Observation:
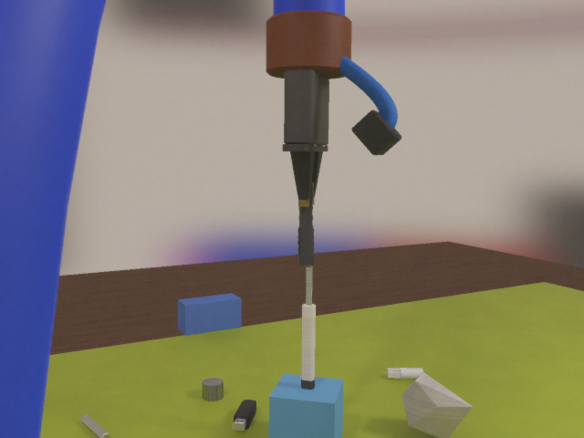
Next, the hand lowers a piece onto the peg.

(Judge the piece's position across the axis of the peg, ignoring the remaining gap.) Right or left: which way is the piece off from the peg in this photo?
It's off to the left.
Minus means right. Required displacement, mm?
-3 mm
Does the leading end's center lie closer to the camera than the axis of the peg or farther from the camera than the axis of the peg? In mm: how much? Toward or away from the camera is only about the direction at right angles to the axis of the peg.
Can't tell exactly from this view: probably between 13 mm closer and 6 mm farther. A closer look or another angle would help.
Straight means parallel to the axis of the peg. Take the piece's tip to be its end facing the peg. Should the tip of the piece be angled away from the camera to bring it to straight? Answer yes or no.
yes
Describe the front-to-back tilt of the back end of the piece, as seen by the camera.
Leaning away from the camera
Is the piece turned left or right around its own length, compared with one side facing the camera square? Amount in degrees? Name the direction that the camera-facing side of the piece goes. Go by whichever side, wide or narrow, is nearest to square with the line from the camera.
Unclear from this view: probably between 5.0 degrees right and 40.0 degrees right. I'd look again from closer, or from another side.
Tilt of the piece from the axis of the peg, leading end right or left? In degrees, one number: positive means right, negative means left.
1.0
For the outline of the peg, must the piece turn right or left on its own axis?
left
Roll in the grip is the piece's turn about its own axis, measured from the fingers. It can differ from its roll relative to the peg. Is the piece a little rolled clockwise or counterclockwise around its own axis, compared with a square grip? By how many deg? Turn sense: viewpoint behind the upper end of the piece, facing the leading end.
Can't tell exactly from this view: somewhere between 1.0 degrees counterclockwise and 36.0 degrees counterclockwise. A closer look or another angle would help.
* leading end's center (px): [306, 264]
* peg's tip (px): [309, 266]
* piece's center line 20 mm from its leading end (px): [306, 242]
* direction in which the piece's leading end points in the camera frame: [0.00, 1.00, -0.06]
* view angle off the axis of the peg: 78.6 degrees
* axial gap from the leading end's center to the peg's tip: 2 mm
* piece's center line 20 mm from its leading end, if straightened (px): [306, 242]
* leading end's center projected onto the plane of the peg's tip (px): [306, 266]
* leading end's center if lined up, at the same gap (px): [309, 264]
